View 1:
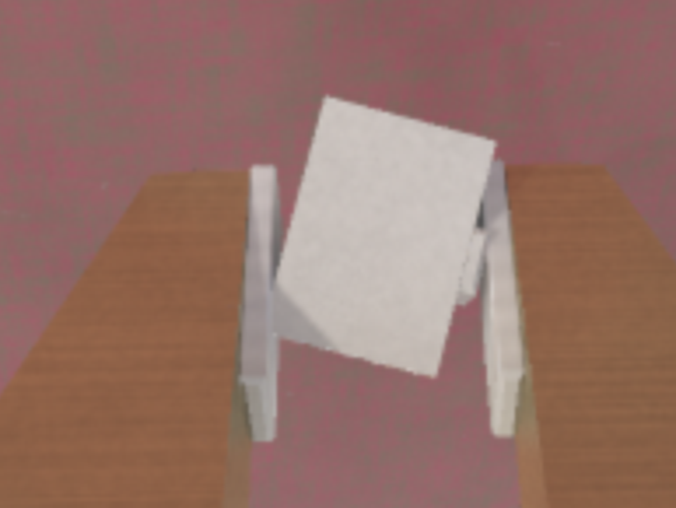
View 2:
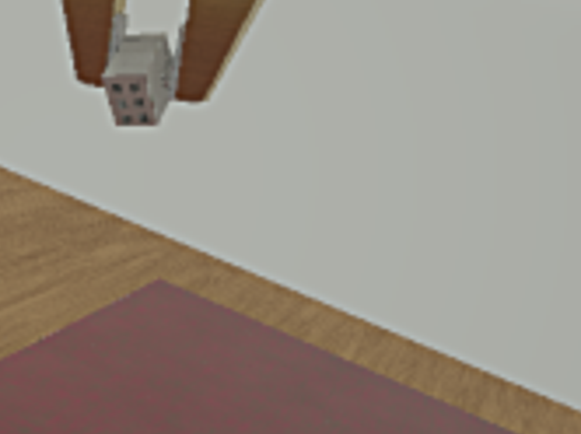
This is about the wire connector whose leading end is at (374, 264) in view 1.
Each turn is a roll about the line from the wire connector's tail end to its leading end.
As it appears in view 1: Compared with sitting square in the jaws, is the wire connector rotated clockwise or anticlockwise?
Clockwise
